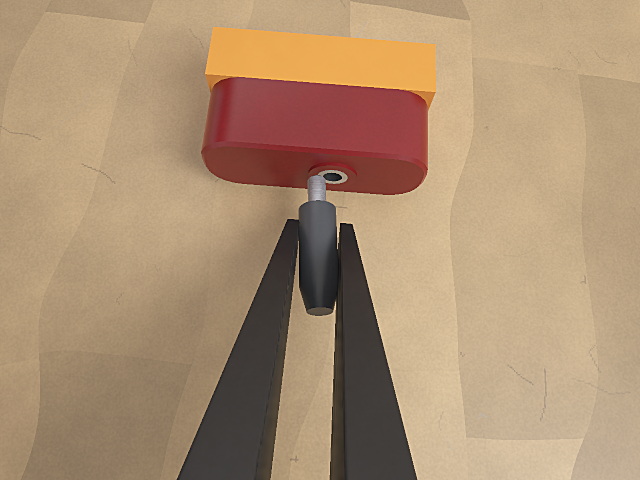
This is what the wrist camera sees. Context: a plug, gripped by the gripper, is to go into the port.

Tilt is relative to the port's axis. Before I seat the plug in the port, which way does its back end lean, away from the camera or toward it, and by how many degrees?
Toward the camera, by 7 degrees.

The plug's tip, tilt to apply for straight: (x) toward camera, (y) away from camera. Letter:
x

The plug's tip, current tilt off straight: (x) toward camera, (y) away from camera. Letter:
y

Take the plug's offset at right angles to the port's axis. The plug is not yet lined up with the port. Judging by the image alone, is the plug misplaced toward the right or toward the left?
Toward the left

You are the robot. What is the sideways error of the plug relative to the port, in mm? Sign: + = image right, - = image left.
-5 mm

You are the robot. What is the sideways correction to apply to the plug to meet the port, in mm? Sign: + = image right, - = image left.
+5 mm

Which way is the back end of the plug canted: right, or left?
It's canted right.

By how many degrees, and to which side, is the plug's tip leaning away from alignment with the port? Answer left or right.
5 degrees, left

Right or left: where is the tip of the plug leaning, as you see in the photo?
left

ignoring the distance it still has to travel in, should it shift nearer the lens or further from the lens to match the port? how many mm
further from the lens, 2 mm

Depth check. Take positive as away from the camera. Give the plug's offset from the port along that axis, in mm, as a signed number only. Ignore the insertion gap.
-2
